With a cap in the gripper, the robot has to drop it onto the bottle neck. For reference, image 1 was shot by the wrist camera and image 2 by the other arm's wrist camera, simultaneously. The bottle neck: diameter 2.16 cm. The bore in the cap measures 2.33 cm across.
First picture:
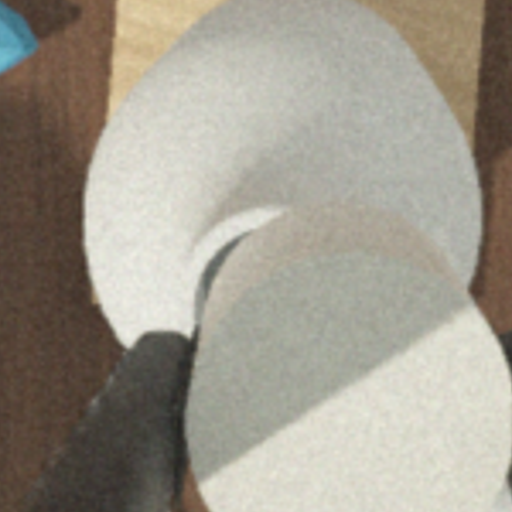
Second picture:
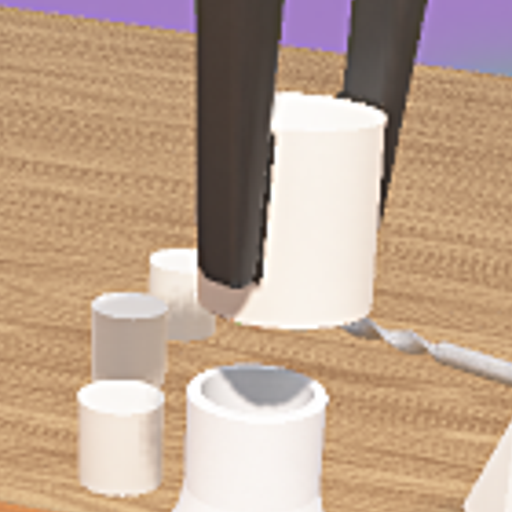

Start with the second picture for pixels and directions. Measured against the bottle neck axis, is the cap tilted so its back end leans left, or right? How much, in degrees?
1 degree left
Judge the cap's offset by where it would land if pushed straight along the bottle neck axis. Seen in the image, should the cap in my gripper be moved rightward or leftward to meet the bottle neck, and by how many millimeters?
Leftward, 3 mm
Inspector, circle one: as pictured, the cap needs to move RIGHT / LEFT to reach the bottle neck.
Left
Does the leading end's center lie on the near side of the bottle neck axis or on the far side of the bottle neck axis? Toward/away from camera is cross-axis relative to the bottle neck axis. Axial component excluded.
far side
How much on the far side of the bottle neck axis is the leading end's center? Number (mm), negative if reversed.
+6
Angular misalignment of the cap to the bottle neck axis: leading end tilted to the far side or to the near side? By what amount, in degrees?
3 degrees to the near side
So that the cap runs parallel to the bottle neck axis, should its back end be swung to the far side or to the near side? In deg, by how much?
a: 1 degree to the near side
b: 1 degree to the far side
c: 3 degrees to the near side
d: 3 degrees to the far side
c
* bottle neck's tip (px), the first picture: (275, 308)
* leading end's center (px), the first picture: (336, 336)
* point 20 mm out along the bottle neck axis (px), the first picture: (270, 362)
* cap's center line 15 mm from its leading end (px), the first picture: (343, 375)
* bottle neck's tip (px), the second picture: (257, 390)
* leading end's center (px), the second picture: (284, 302)
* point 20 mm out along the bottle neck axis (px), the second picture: (265, 266)
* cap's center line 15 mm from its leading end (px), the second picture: (289, 205)
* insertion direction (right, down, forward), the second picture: [-0.10, 0.88, 0.47]
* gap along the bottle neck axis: 13 mm
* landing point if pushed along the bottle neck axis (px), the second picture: (279, 377)
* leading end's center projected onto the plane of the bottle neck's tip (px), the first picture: (335, 304)
